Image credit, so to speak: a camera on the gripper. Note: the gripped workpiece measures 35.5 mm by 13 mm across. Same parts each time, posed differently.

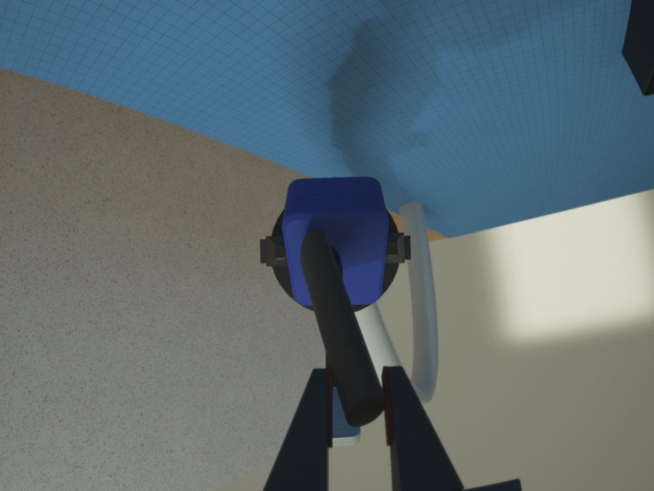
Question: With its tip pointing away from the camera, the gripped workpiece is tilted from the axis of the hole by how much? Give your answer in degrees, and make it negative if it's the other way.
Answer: -4

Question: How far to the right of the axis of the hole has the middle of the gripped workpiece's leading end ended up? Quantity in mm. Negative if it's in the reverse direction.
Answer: -5.5

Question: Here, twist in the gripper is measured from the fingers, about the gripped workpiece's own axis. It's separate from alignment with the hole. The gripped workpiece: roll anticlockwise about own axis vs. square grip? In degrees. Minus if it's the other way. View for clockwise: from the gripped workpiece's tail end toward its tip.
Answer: -1

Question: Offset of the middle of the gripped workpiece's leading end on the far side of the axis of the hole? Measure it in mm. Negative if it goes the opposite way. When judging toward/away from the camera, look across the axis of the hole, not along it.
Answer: -14.8
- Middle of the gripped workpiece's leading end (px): (315, 258)
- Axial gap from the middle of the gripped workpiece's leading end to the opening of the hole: 5.7 mm

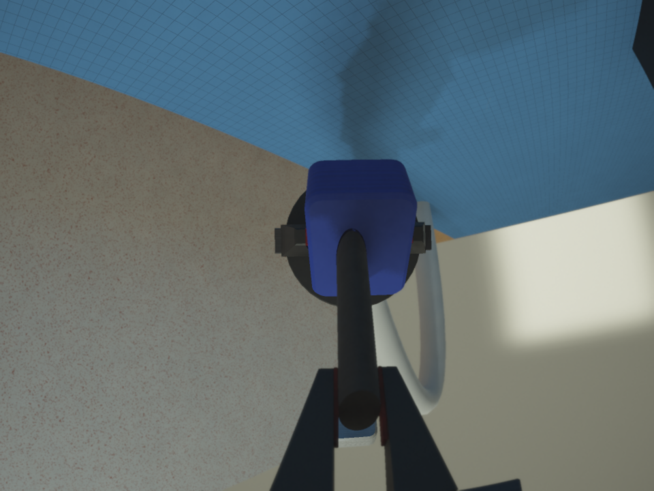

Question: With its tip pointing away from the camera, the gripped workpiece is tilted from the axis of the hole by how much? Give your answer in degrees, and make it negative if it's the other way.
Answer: 0

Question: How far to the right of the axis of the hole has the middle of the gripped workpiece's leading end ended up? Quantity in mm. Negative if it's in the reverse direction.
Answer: 0.0

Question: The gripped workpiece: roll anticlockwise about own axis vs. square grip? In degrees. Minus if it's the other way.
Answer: 0

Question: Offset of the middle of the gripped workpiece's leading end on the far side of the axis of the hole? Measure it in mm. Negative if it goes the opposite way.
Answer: 0.0
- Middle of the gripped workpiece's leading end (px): (351, 262)
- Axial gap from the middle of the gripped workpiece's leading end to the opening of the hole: 1.4 mm

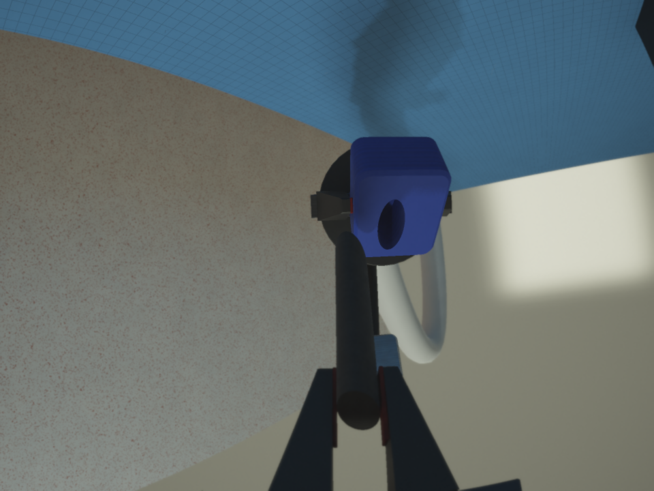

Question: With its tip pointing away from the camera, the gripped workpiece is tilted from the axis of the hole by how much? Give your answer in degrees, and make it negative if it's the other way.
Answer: +8

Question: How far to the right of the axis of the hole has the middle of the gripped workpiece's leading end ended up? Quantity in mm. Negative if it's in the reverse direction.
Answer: -20.2

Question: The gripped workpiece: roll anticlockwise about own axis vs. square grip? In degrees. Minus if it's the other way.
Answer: +8

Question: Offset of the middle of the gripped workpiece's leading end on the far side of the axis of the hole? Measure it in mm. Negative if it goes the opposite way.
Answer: -8.4
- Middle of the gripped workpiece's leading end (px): (351, 262)
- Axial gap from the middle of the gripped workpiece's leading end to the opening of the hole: 25.2 mm

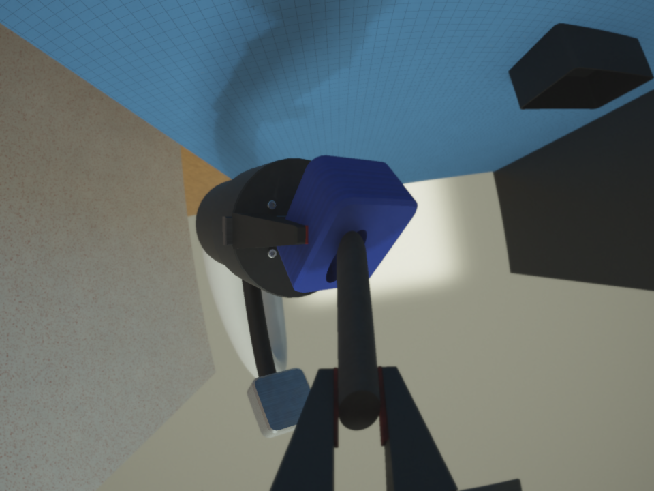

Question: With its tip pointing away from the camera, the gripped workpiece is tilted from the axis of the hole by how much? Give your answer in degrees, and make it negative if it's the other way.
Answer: +19

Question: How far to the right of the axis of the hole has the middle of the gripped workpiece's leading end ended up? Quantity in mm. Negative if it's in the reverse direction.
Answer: +1.4

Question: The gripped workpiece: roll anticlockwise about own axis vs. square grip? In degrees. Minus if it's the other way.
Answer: 0

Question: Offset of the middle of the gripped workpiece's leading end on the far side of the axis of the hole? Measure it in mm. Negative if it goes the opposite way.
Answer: -1.7
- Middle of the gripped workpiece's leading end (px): (351, 262)
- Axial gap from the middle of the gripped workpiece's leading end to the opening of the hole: 4.4 mm

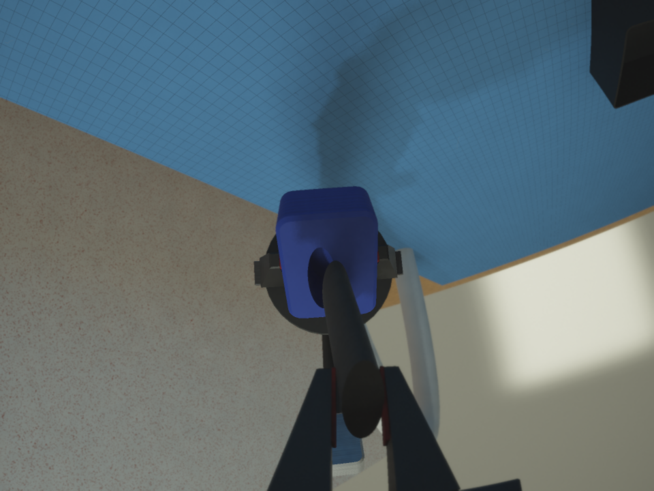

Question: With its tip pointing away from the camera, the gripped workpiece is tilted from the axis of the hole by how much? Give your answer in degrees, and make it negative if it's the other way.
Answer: +10

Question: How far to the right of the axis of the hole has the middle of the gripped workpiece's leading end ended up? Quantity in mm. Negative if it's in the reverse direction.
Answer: +6.0

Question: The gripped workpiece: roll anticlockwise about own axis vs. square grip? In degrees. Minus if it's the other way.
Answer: +1

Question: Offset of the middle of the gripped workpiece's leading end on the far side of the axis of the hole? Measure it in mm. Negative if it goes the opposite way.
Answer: +4.8
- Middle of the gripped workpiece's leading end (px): (336, 295)
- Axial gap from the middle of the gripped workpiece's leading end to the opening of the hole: 6.4 mm

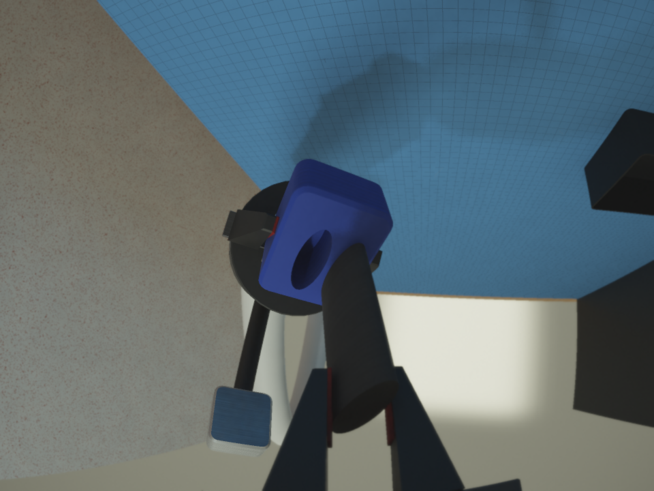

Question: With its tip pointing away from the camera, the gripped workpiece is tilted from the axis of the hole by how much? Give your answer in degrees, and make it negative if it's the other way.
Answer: +2

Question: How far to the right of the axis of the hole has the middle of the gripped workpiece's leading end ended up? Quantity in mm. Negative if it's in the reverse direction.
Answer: +13.7

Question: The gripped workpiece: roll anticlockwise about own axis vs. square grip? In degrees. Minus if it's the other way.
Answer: -27

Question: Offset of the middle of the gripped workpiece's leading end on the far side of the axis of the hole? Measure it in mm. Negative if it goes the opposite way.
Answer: +6.0
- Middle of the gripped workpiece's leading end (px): (342, 274)
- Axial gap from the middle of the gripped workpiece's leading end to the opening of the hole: 2.1 mm

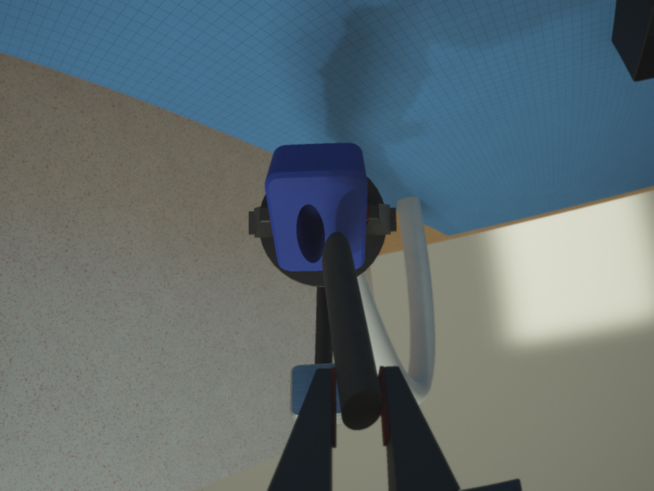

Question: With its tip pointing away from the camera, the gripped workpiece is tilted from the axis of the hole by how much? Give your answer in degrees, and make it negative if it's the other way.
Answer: 0

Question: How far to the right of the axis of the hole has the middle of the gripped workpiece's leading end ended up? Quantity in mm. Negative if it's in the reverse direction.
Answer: +12.0

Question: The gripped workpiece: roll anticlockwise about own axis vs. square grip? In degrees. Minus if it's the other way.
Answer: 0

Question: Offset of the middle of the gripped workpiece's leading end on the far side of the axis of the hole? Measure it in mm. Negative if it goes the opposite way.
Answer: -0.4
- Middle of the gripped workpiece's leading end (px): (337, 263)
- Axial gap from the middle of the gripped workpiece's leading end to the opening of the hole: 18.4 mm

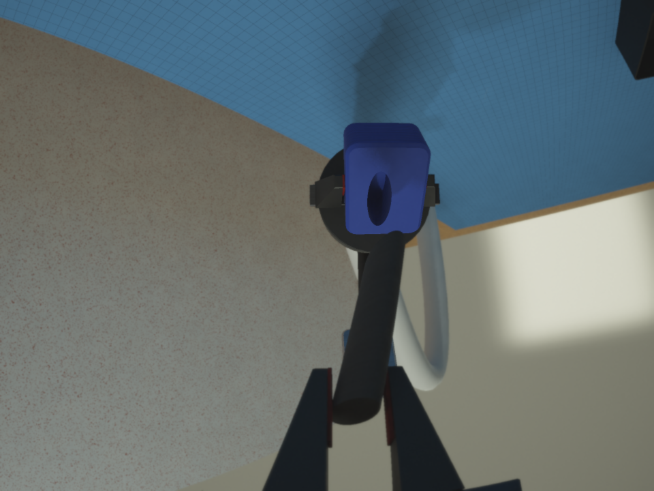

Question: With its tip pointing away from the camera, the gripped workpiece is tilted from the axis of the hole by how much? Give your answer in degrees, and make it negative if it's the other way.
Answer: -1

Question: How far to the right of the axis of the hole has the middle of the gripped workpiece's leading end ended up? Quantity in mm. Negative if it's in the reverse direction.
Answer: -2.8

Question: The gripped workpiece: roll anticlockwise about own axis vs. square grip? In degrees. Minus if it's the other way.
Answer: -16

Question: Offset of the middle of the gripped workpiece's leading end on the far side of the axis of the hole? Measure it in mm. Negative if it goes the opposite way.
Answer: -6.5
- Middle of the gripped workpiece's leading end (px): (383, 258)
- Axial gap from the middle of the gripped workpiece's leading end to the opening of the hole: 51.4 mm
